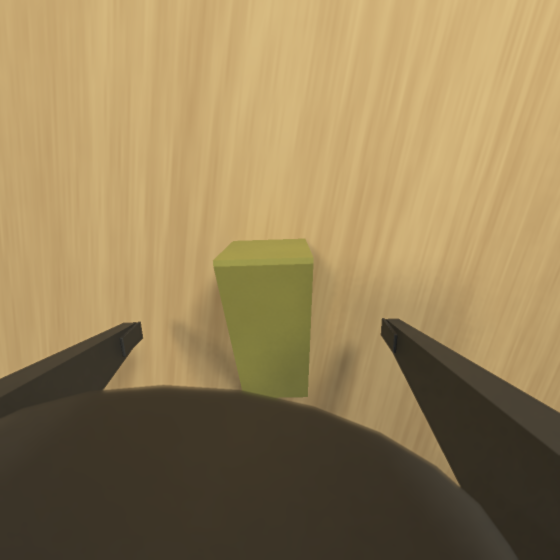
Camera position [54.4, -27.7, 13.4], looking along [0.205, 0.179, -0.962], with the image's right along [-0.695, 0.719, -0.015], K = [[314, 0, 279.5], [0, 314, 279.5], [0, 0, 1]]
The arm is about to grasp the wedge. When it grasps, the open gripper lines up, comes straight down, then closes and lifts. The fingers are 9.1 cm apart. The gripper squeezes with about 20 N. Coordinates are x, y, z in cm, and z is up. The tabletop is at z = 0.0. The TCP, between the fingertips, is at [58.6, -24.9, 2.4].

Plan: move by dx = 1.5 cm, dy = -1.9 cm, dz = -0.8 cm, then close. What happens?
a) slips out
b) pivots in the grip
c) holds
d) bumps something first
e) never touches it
c
